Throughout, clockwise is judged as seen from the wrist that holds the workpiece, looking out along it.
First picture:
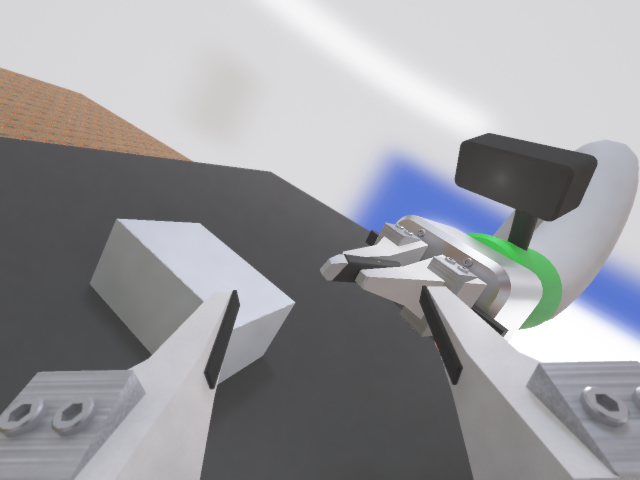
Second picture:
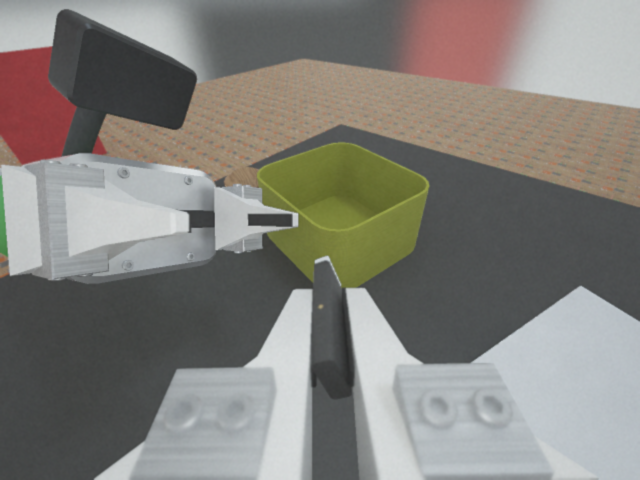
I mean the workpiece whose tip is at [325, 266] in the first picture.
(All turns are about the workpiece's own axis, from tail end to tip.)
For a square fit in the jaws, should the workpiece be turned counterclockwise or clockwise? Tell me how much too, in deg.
clockwise, 19.3°
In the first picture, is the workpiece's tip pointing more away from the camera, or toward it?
toward
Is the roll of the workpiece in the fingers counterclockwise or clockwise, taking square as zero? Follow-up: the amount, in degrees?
counterclockwise, 19.3°
